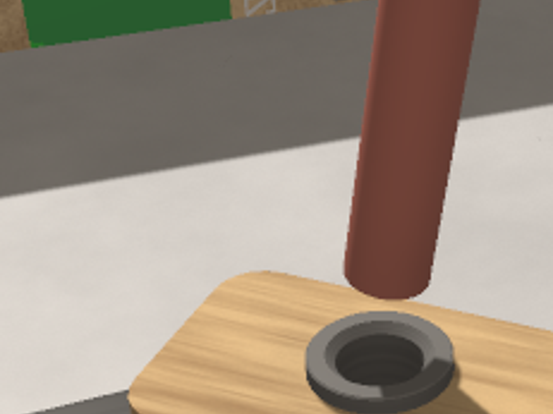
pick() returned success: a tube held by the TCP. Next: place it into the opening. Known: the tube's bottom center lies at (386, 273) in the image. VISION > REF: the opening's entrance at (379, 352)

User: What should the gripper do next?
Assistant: Tilt the tube's upper end 9° to the left and 3° further from the camera, pivoting on its bottom. Move the tube 2 mm to the left and 2 mm nearer to the camera. Then guide it straight in.
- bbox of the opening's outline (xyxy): [334, 326, 424, 379]
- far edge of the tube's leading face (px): (385, 248)
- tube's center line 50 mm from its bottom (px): (423, 35)
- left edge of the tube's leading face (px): (343, 269)
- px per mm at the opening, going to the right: 5.1
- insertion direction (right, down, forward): [0.00, 0.78, 0.62]
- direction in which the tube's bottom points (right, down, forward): [-0.16, 0.75, 0.64]
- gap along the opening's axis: 17 mm
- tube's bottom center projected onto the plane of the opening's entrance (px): (389, 344)
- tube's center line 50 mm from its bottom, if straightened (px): (376, 27)
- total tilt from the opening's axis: 9°
